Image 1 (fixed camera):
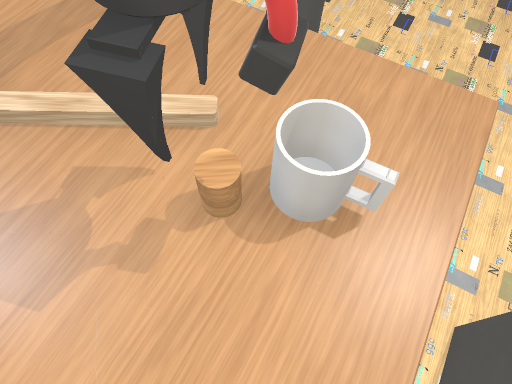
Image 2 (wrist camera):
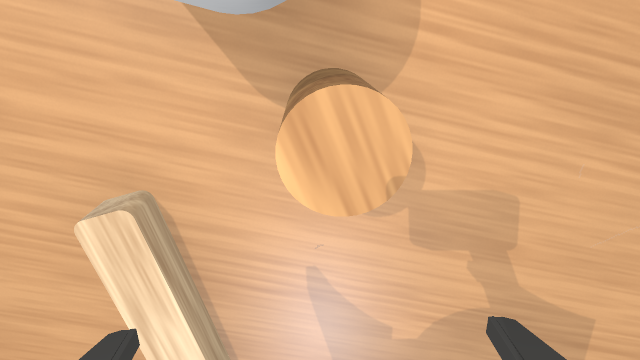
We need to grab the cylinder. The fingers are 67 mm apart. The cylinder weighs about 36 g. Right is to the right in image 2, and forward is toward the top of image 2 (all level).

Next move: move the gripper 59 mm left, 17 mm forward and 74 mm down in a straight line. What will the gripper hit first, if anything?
The cylinder
